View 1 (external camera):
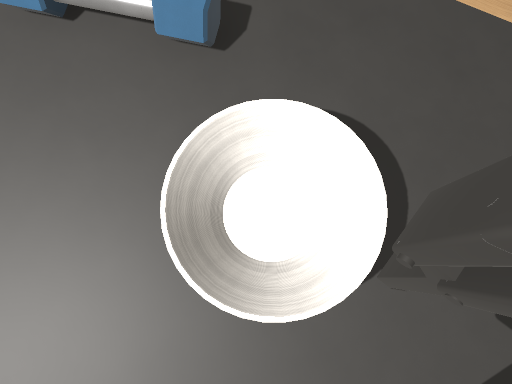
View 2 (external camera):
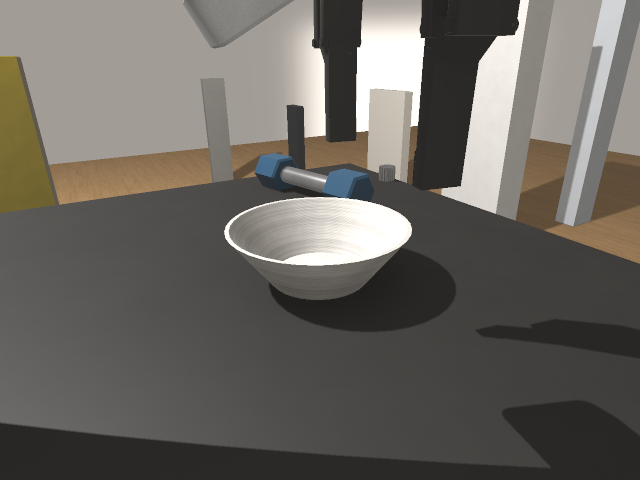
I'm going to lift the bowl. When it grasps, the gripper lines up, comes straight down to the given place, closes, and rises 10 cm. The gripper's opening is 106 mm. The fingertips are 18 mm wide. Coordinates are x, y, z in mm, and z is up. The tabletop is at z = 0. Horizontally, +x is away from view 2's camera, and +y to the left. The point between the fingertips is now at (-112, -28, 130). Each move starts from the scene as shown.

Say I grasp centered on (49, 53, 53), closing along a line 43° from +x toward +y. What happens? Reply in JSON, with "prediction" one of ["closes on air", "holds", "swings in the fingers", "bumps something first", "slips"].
{"prediction": "closes on air"}

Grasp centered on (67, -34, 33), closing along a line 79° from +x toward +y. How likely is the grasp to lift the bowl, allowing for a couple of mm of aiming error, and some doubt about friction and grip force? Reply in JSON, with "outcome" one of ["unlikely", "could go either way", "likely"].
{"outcome": "unlikely"}

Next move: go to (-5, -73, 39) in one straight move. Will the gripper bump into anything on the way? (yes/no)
yes
